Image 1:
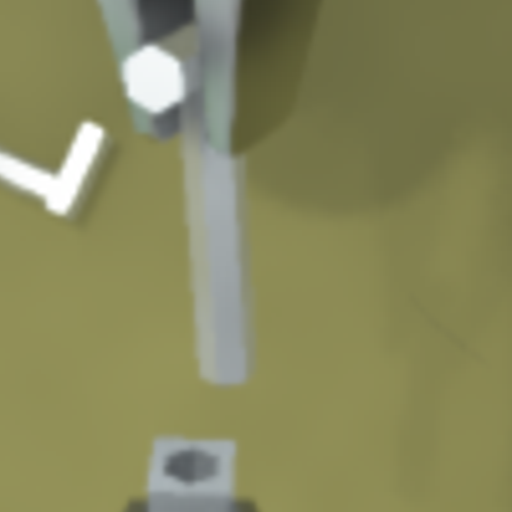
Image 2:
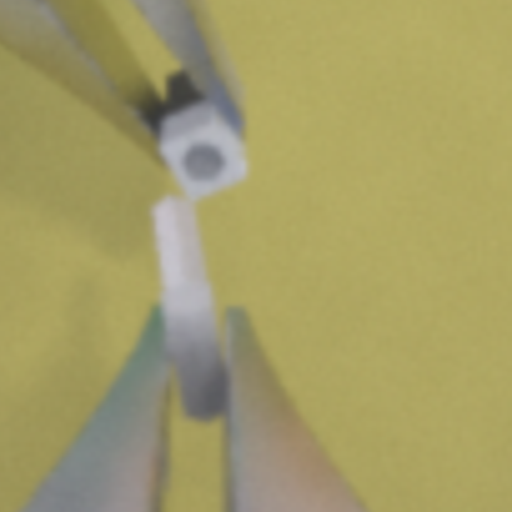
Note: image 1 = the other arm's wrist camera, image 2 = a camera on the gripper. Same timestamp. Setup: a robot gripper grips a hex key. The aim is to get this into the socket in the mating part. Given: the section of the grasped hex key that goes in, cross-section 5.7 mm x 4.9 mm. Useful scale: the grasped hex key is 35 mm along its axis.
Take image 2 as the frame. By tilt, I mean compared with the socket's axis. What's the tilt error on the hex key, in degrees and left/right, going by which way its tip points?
6.7° left

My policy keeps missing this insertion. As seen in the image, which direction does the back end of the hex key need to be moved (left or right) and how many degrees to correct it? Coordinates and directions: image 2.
Left, 6.7 degrees

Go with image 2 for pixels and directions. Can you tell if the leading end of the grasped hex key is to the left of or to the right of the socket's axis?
Left

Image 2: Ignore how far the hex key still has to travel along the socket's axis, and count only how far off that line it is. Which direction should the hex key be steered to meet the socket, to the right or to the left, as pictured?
It should be steered to the right.

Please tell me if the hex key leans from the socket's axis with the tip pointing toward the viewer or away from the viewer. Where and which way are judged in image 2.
Toward

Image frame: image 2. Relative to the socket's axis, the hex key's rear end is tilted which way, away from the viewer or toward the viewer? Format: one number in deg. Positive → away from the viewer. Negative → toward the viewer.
+3.1

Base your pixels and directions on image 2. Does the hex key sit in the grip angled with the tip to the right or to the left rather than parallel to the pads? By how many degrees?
Left, 6.6°

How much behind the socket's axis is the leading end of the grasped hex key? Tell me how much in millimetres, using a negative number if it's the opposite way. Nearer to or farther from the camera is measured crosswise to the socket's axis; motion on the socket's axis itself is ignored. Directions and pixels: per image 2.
+1.2

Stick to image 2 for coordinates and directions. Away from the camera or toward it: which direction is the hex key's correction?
Toward the camera.

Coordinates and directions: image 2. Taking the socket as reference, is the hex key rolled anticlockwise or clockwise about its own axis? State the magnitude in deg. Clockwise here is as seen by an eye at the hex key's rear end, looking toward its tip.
Unclear from this view: probably between 45.0° clockwise and 15.0° clockwise. A closer look or another angle would help.
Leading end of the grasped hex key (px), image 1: (228, 375)
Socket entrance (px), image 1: (191, 465)
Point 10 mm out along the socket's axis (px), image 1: (191, 383)
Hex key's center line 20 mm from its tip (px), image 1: (215, 181)
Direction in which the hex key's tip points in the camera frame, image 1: [0.08, 0.92, 0.38]
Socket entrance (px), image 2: (203, 162)
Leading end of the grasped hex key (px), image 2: (174, 212)
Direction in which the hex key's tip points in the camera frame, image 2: [-0.09, -0.47, 0.87]
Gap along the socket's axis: 11.5 mm
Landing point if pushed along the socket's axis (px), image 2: (176, 169)
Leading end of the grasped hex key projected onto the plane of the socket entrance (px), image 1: (227, 471)

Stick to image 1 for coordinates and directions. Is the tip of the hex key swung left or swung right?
It's swung right.

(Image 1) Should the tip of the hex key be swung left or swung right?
It should be swung left.
